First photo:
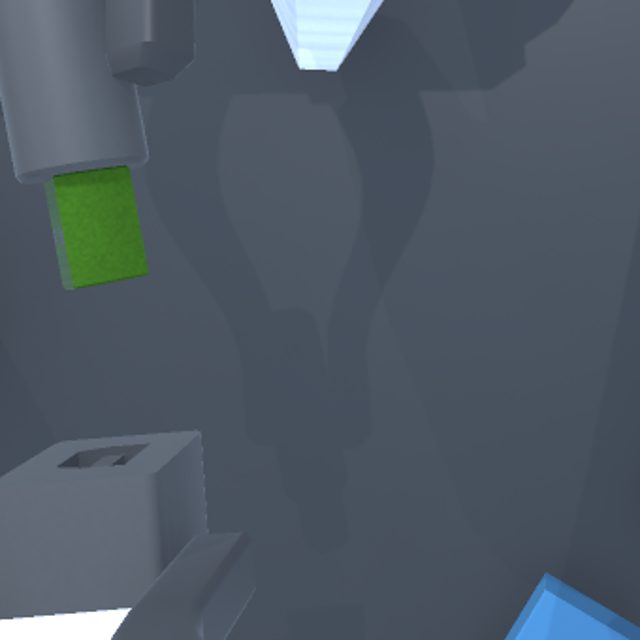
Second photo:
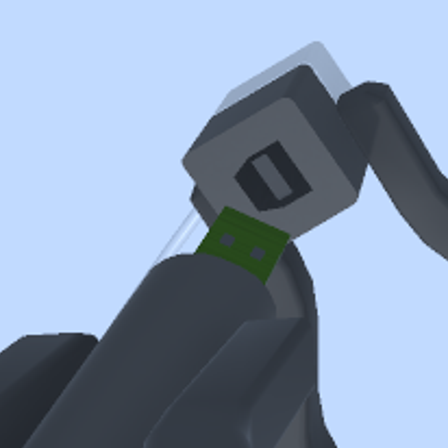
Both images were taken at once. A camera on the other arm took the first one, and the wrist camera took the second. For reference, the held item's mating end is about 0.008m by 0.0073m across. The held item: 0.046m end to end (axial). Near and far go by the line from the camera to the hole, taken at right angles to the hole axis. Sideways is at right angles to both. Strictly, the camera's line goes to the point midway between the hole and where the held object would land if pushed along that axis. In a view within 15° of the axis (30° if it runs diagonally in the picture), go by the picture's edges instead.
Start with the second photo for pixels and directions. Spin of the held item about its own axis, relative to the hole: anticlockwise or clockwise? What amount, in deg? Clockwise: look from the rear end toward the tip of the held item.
33° anticlockwise

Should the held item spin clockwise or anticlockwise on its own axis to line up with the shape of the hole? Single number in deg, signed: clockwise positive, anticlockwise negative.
33

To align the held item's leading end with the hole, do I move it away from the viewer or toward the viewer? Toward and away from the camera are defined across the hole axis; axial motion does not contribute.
away

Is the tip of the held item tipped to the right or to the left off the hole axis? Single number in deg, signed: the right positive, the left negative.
3

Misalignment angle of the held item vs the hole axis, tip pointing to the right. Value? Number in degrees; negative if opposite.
3

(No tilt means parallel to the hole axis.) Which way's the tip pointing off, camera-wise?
Toward the camera.

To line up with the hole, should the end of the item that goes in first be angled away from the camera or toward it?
away
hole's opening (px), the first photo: [102, 456]
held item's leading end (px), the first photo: [104, 282]
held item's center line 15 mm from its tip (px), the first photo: [79, 145]
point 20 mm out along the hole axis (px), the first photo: [89, 271]
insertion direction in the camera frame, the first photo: [0.07, 1.00, 0.00]
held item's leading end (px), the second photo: [246, 244]
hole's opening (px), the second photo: [270, 179]
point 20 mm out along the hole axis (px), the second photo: [233, 257]
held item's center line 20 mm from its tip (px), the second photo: [178, 360]
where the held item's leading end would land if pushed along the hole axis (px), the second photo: [280, 173]
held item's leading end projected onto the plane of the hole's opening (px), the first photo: [116, 455]
